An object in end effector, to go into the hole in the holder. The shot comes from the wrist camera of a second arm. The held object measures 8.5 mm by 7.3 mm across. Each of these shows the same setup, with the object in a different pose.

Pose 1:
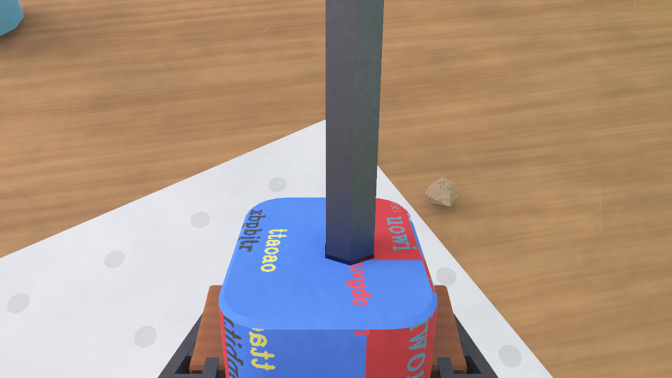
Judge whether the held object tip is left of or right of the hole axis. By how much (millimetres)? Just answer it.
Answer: 0.0 mm
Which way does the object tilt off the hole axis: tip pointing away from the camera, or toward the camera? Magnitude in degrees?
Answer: 0°
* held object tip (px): (349, 249)

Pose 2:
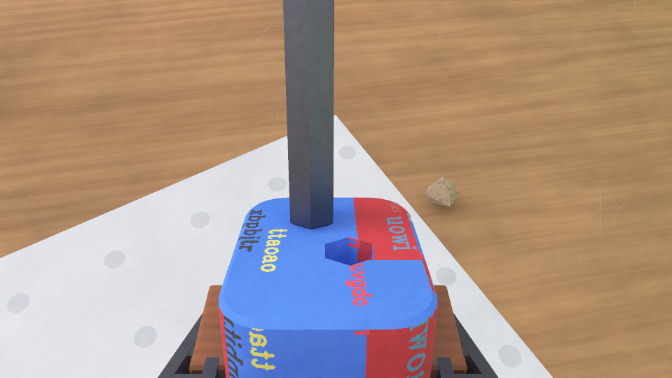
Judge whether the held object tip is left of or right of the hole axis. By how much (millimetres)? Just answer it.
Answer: left, 6.2 mm
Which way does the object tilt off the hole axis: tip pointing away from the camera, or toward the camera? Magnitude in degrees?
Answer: 0°
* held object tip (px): (312, 220)
